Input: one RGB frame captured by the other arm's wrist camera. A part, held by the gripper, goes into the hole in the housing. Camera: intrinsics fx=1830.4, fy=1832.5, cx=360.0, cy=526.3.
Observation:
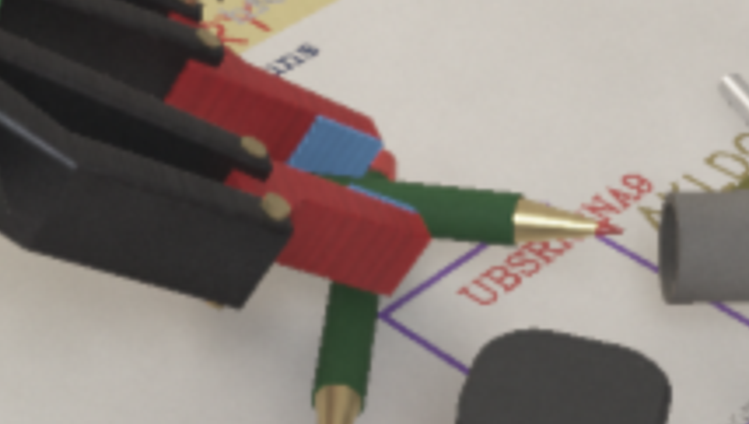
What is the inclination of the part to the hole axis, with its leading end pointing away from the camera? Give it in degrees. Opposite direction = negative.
-18
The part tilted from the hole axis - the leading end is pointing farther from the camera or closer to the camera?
closer
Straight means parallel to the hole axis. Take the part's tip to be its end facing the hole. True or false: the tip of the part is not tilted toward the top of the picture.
True
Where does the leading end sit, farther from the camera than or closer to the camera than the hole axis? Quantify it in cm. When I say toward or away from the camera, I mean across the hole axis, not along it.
Hard to tell from this view: somewhere between 1.0 cm closer and 0.3 cm farther. I'd look again from closer, or from another side.
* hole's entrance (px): [668, 247]
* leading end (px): [623, 231]
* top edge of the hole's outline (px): [669, 203]
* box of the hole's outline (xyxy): [659, 203, 677, 292]
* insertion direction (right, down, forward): [1.00, -0.02, 0.04]
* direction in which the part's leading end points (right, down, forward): [0.96, 0.14, -0.25]
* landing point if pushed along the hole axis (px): [669, 230]
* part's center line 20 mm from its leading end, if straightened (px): [508, 232]
